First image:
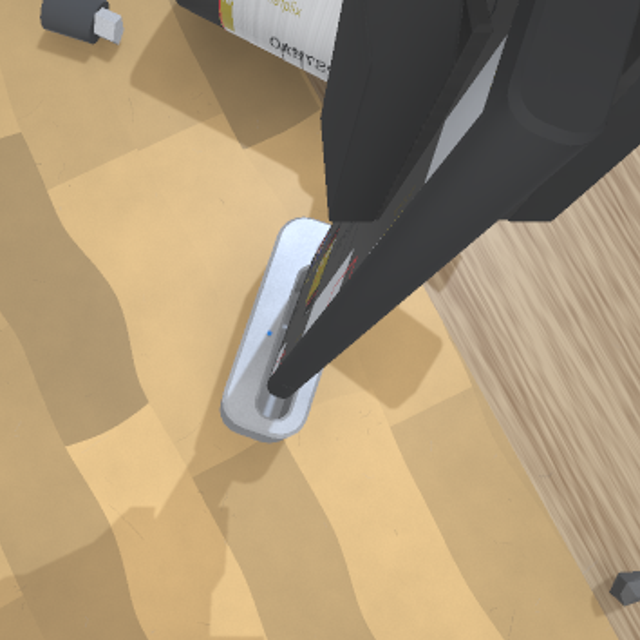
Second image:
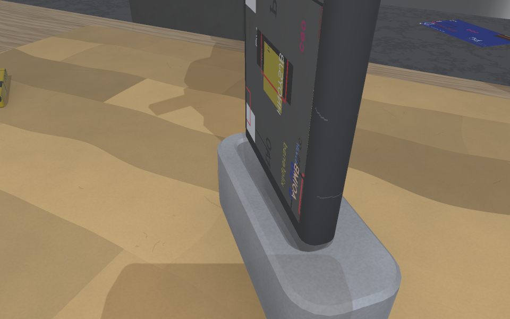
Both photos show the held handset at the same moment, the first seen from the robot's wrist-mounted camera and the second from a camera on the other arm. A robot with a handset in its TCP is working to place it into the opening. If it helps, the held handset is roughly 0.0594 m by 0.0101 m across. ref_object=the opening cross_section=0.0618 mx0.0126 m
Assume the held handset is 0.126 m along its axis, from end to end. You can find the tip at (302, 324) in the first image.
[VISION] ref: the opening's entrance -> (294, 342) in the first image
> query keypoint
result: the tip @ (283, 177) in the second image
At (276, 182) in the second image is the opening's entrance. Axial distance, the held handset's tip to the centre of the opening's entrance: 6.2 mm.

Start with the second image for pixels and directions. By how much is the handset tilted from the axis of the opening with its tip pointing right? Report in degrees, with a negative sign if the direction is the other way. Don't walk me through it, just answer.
+0.5

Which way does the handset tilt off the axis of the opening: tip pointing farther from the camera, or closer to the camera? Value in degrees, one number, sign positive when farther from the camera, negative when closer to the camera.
+3.0

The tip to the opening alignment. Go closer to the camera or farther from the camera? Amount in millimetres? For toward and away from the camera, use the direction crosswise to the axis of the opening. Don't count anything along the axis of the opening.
5 mm farther

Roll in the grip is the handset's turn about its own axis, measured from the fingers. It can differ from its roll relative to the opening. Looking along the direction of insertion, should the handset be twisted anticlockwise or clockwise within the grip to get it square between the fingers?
anticlockwise

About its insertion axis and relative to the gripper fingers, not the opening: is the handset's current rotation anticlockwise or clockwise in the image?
clockwise

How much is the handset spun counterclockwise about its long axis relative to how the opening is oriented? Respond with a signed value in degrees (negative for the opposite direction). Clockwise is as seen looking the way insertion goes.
-1.6

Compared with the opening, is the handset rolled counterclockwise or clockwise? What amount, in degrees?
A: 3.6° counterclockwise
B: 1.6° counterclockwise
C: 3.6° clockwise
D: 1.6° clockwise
D
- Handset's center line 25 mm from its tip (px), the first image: (322, 297)
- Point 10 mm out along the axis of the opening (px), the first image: (300, 334)
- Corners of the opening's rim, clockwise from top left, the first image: (303, 264), (334, 274), (285, 422), (254, 411)
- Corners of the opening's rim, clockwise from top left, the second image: (233, 141), (263, 136), (336, 241), (296, 252)
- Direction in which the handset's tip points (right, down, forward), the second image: [-0.01, 0.80, 0.60]
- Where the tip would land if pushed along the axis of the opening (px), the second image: (281, 192)
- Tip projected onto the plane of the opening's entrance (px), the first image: (299, 329)

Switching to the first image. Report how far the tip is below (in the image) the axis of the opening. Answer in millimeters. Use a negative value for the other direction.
-5

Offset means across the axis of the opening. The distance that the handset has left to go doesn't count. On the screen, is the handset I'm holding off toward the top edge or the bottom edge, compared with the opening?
top
